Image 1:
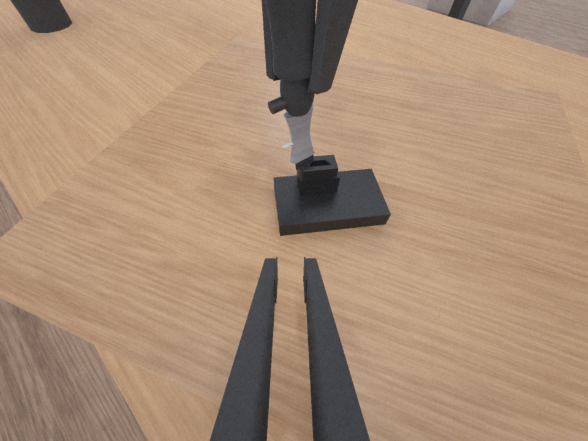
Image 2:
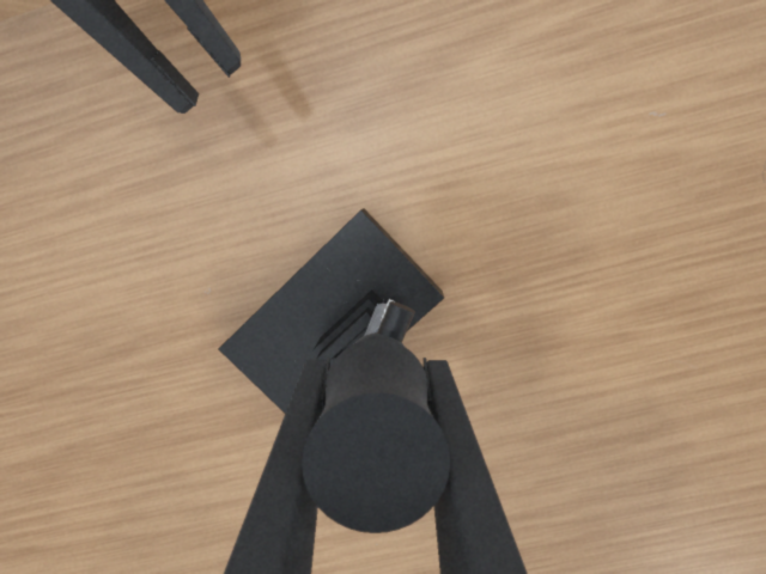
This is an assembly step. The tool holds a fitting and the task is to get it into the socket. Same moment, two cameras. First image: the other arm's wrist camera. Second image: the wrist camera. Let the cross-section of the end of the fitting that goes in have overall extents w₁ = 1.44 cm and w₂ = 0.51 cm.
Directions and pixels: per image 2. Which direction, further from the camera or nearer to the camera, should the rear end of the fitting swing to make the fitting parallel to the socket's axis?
Further

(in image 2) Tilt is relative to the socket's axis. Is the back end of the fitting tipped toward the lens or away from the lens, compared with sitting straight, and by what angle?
Toward the lens, 5°

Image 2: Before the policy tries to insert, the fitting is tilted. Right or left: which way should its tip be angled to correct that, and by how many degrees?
Right, 2 degrees

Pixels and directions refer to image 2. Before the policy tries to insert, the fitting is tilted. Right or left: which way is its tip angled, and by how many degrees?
Left, 2 degrees

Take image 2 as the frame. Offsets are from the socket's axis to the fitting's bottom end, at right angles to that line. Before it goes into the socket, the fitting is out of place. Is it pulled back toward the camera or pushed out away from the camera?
Pulled back

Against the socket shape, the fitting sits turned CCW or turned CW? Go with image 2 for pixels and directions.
CCW

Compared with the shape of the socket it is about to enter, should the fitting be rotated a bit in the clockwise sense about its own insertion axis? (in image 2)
Yes

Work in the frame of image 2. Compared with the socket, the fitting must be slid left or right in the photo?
Left

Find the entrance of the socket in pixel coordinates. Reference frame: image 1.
(319, 162)

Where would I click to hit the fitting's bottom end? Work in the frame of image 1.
(302, 163)

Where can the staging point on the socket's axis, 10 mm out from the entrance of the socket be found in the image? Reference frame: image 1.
(320, 151)

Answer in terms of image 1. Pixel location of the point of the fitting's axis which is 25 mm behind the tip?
(300, 133)

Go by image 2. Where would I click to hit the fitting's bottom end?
(376, 325)

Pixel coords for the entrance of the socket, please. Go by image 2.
(355, 349)

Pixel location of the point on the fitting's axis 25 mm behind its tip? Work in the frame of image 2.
(376, 344)

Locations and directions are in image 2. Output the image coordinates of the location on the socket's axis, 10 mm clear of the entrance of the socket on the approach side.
(351, 360)

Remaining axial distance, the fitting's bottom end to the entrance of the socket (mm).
1.4 mm

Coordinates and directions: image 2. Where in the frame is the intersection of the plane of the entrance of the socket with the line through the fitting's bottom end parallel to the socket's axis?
(376, 324)

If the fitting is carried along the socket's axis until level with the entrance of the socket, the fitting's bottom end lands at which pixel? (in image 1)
(302, 165)

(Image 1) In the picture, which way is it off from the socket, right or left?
left
